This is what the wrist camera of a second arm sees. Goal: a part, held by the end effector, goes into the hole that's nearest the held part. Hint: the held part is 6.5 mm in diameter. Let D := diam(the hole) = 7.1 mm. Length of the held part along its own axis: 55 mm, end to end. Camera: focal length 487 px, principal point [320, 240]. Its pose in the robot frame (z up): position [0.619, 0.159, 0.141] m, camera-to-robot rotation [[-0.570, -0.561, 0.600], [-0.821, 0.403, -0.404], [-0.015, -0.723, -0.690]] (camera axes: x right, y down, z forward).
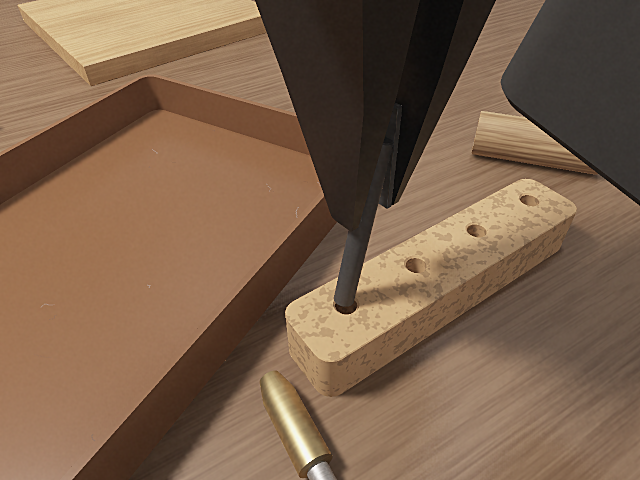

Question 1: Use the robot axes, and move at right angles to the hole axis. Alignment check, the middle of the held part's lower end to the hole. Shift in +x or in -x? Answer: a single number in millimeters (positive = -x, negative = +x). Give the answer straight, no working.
1
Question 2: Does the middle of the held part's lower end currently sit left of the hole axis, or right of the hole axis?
left
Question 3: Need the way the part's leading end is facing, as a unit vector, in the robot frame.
[-0.05, 0.23, -0.97]
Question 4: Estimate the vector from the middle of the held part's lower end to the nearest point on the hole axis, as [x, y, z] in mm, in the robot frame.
[-1.1, -0.2, 0.0]
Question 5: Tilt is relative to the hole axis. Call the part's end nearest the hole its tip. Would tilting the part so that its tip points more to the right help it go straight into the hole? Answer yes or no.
yes
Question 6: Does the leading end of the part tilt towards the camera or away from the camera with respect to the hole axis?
towards
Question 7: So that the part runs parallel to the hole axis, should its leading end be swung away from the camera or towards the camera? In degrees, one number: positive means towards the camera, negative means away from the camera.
-11
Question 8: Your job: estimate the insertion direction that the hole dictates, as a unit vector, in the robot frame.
[0.00, 0.00, -1.00]
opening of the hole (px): [346, 304]
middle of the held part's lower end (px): [343, 300]
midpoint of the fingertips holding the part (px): [365, 212]
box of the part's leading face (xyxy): [333, 293, 353, 307]
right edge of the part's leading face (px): [353, 302]
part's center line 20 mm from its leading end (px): [355, 249]
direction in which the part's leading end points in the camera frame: [-0.15, 0.82, 0.55]
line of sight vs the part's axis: 50°
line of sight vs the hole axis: 39°
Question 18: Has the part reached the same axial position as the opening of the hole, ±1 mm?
yes
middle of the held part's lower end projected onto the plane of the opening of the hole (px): [343, 302]
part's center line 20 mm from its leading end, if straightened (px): [344, 256]
